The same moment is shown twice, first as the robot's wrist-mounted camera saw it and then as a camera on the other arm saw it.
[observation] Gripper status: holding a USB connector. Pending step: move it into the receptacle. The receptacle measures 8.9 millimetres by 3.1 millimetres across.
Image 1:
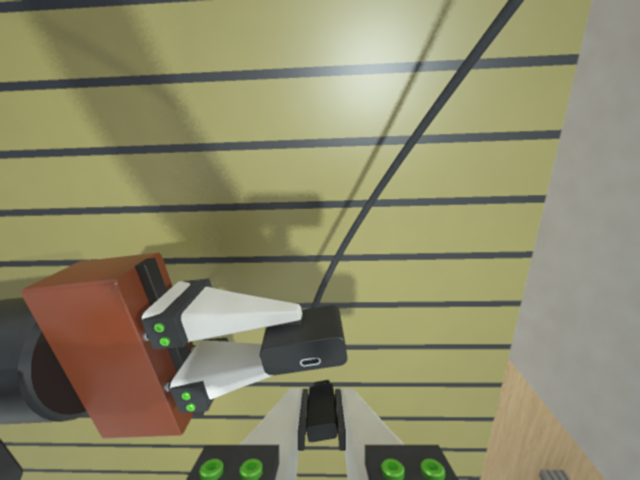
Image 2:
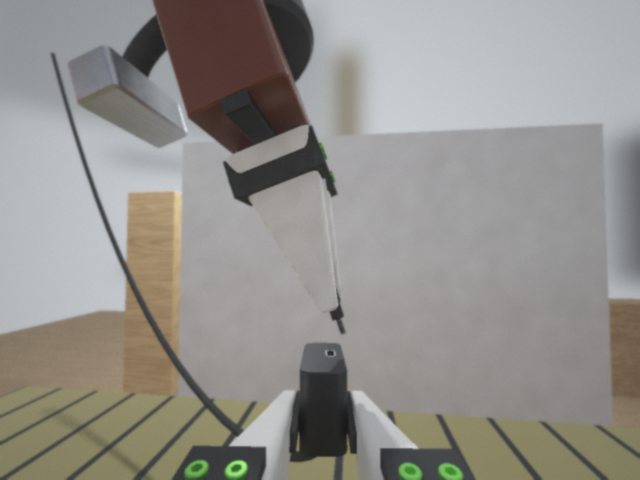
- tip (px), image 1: (321, 382)
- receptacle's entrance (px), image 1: (310, 361)
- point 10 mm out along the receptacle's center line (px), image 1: (310, 377)
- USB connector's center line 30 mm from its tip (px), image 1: (321, 424)
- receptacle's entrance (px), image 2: (330, 353)
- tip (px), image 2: (342, 332)
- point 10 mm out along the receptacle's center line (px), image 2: (330, 329)
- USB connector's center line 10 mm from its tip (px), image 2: (335, 311)
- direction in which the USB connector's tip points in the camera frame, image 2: [0.32, 0.94, -0.11]
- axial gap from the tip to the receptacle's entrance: 8.0 mm
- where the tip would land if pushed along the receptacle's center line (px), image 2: (342, 350)
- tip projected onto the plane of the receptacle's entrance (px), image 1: (321, 369)
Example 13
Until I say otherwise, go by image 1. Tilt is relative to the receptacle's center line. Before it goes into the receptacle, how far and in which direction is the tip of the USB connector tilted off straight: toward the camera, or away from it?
19° away from the camera
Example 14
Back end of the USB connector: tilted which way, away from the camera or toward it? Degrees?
Toward the camera, 19°
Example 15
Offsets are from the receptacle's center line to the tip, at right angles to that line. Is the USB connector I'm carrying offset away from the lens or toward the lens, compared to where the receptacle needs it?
It's offset away from the lens.
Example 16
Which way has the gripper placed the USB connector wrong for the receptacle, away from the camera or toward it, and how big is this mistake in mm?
Away from the camera, 5.1 mm.
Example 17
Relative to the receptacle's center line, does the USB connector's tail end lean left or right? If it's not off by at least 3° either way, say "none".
none
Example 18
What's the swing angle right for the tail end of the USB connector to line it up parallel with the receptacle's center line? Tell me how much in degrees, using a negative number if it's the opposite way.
+2
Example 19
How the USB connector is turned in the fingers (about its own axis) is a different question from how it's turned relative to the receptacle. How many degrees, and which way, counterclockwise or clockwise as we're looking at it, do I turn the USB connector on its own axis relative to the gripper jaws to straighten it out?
10 degrees clockwise
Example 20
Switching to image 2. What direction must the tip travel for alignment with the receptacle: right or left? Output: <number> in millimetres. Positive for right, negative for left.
-5.5
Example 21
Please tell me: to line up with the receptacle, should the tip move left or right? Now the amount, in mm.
left, 5.5 mm
